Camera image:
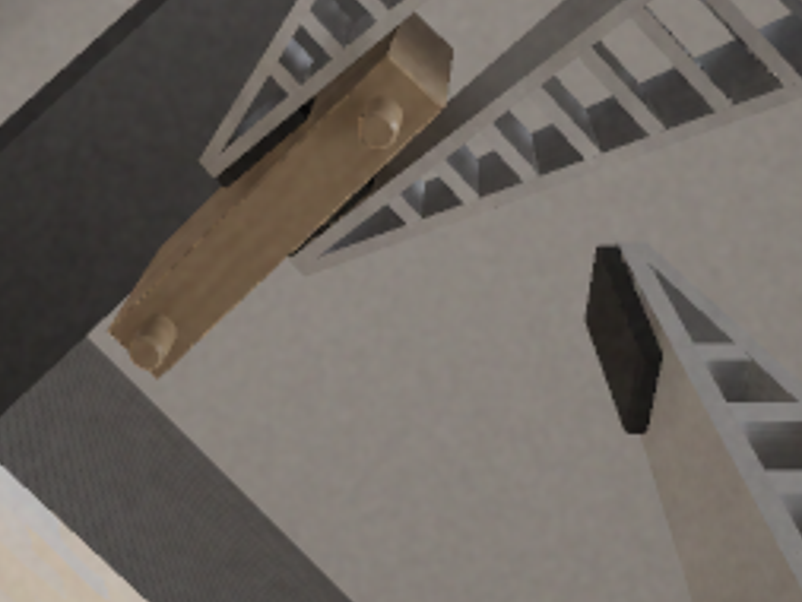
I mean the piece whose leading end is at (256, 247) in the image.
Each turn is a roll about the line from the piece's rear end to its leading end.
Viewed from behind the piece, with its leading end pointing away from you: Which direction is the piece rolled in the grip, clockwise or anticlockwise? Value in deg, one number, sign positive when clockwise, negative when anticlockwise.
4.2
